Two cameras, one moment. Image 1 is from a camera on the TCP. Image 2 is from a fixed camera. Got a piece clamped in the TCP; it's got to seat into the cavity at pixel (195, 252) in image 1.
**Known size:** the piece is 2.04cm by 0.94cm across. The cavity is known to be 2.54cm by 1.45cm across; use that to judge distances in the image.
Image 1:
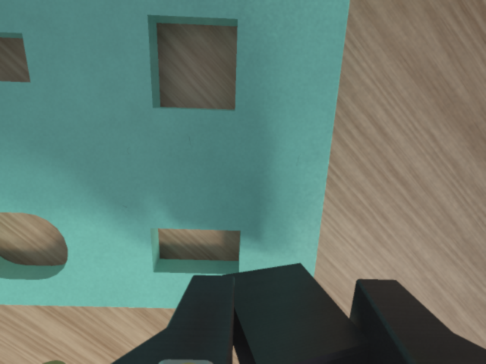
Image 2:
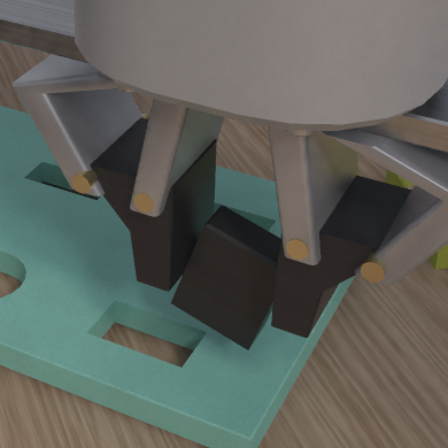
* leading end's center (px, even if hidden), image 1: (260, 283)
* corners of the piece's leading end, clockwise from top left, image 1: (223, 275), (296, 263), (293, 290), (223, 303)
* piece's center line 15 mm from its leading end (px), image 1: (287, 329)
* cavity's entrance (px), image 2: (147, 332)
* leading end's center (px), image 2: (216, 316)
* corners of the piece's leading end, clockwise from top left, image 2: (188, 286), (259, 328), (245, 349), (173, 305)
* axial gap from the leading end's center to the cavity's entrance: 12.5 mm
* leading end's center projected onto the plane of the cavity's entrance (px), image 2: (213, 358)
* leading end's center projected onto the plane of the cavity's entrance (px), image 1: (257, 255)
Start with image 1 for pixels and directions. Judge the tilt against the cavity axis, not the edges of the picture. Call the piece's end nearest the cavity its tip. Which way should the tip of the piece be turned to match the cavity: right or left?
Right
